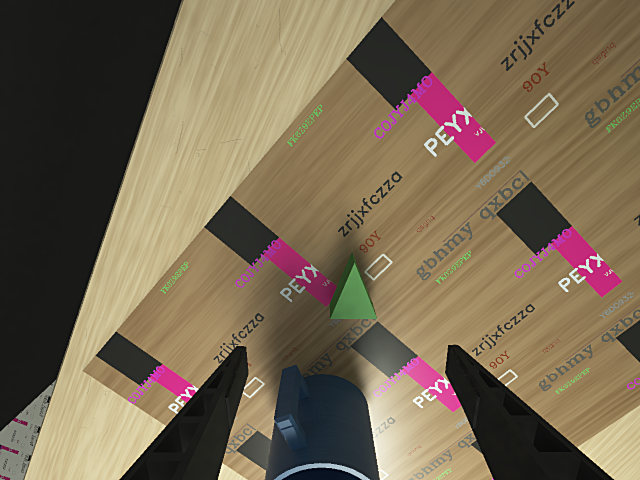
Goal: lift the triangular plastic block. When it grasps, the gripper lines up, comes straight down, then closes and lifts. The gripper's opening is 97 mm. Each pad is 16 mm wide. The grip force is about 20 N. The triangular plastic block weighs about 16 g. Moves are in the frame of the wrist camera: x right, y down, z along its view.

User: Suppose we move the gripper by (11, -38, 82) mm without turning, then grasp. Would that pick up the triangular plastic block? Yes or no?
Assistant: Yes

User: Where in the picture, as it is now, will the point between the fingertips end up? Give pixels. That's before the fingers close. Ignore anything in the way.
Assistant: (353, 268)

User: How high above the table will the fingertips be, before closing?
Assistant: 14 mm
